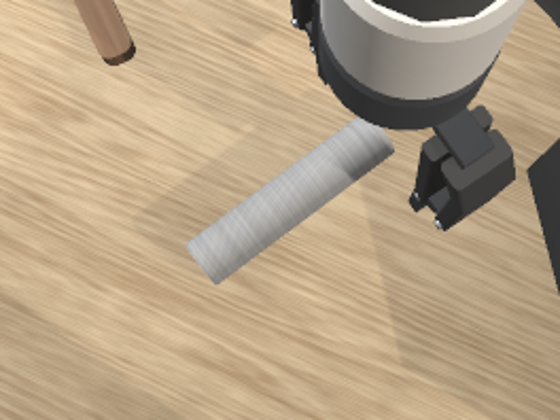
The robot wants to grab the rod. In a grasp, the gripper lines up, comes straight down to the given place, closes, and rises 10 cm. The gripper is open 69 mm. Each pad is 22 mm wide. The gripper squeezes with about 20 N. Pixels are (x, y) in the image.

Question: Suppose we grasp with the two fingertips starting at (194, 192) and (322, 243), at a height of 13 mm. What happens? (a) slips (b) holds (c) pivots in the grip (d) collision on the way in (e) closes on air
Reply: b
